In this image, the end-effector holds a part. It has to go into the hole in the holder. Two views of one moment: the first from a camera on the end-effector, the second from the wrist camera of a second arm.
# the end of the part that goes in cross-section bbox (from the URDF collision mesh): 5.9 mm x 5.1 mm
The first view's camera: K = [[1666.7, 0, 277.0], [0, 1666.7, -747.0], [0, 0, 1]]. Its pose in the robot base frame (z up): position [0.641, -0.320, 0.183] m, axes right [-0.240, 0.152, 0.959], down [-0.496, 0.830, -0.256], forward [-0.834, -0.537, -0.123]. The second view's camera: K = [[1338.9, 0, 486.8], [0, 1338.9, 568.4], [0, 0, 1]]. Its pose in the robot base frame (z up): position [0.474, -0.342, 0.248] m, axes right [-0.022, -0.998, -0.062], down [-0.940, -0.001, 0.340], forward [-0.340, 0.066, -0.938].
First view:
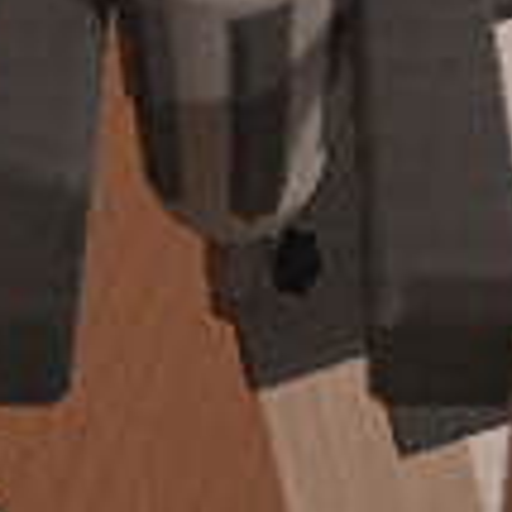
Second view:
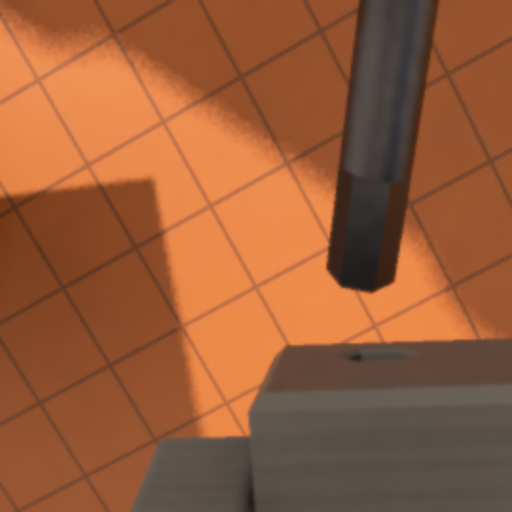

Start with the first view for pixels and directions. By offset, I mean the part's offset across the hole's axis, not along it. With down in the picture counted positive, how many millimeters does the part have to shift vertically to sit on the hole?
-2 mm
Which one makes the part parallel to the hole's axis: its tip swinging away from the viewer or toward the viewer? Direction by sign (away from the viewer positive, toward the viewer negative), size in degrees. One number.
-17
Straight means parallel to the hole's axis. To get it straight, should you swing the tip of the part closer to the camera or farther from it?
closer
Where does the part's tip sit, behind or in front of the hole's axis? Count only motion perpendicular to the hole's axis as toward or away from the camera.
behind
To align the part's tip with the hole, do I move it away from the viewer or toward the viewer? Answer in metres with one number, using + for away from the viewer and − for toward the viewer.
-0.004
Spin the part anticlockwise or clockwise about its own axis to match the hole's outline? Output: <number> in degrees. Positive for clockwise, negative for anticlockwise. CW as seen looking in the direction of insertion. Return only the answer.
-5
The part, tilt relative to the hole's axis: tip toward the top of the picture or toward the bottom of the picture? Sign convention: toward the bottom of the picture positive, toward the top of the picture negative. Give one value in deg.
14
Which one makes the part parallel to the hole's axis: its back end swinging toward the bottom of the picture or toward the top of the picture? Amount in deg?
14 degrees down
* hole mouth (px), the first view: (290, 261)
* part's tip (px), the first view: (235, 294)
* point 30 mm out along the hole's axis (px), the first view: (200, 265)
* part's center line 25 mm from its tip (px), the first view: (233, 210)
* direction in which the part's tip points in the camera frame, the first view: [-0.01, 0.72, 0.69]
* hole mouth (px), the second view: (378, 354)
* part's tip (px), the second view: (359, 279)
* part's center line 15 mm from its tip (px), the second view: (384, 105)
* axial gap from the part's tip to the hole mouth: 0.006 m
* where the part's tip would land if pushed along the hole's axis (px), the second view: (363, 346)
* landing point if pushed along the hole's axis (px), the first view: (251, 292)
